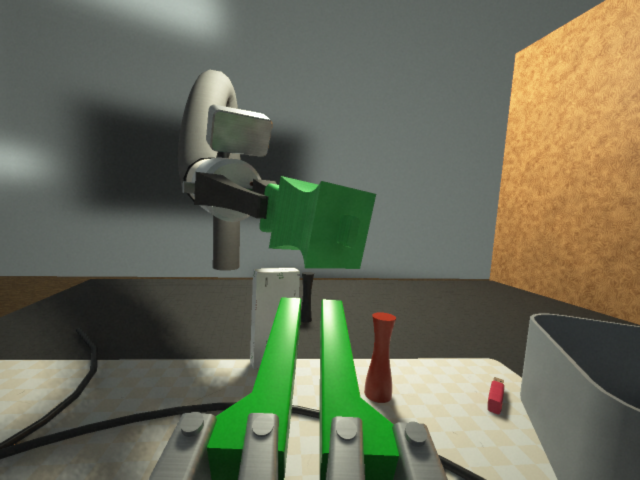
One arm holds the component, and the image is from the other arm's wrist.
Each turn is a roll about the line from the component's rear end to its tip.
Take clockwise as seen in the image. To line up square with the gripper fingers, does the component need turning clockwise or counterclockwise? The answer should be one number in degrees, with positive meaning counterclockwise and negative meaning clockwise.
4
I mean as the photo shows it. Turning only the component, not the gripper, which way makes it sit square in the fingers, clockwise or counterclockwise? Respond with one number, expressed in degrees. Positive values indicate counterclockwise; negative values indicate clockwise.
4
